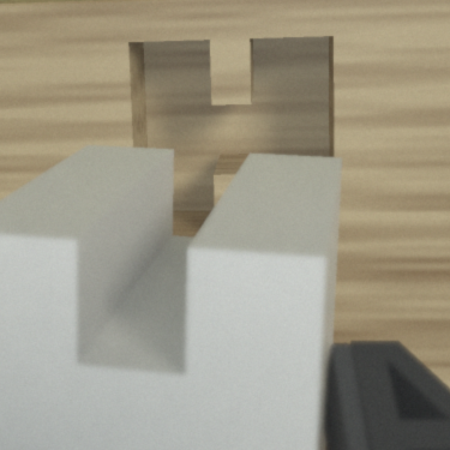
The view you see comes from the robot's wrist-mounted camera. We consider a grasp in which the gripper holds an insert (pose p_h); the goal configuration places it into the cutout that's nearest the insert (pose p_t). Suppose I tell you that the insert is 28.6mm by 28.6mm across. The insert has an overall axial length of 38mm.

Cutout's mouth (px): (232, 139)
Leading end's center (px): (208, 274)
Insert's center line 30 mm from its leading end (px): (153, 378)
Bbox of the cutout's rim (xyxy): [129, 37, 334, 236]
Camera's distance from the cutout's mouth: 15.6 cm
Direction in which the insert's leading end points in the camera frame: [0.21, -0.20, 0.96]

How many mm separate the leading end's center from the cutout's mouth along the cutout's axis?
Can't tell exactly when looking along the axis: roughly 33 to 49 mm. A look from the side would help.
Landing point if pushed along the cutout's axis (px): (228, 187)

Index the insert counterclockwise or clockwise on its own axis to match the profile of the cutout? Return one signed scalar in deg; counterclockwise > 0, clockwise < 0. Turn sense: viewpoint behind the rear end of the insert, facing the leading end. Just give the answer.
2.9

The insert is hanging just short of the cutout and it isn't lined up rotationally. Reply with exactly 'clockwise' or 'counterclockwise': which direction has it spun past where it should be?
clockwise

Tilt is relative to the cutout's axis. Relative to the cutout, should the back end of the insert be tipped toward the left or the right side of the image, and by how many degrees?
Toward the right side, 5.0 degrees

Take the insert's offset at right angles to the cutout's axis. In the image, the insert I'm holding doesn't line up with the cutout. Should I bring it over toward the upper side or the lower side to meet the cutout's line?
upper

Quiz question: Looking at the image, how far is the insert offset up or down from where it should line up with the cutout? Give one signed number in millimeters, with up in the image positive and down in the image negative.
-7.5 mm
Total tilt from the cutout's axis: 5.1°
